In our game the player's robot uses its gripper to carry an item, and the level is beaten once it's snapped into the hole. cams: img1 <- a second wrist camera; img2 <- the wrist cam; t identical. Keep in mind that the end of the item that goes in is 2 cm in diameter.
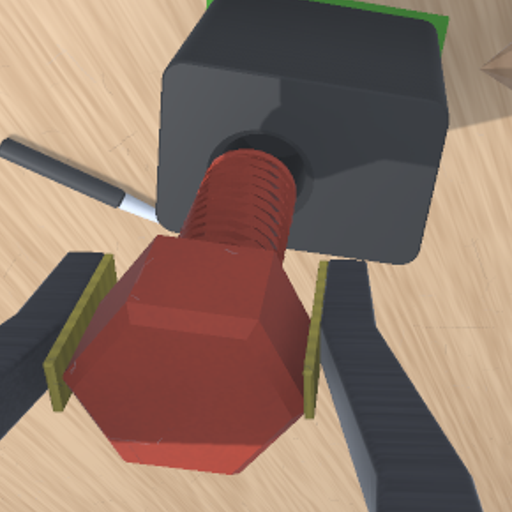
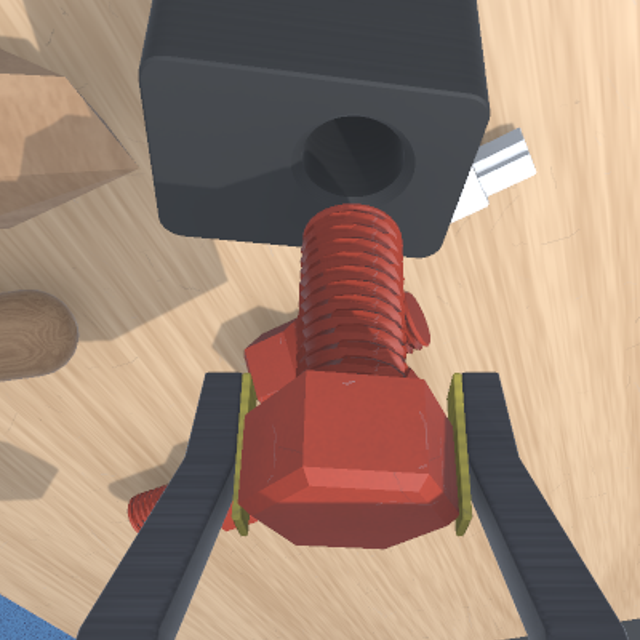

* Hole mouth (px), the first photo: [260, 177]
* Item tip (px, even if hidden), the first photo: [250, 187]
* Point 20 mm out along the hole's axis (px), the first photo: [245, 226]
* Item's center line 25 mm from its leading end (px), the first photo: [227, 260]
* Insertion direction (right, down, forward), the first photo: [0.01, -0.44, 0.90]
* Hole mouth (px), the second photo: [353, 166]
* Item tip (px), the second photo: [351, 237]
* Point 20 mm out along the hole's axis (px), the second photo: [353, 245]
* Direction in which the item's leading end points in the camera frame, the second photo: [0.00, -0.89, 0.45]
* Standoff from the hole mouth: 1.34 cm
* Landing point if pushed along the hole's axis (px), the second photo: [351, 186]
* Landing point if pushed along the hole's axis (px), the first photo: [260, 157]
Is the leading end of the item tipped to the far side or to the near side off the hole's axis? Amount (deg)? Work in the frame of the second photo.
0.9° to the far side
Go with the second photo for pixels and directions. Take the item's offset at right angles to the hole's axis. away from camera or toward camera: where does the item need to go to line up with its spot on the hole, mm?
toward camera, 5.4 mm
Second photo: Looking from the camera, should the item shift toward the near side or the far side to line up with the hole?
Near side
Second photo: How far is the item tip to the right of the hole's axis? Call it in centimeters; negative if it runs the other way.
-0.03
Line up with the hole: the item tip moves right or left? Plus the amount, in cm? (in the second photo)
0.03 cm right
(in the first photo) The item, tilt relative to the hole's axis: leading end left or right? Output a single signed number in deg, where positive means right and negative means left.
-0.3
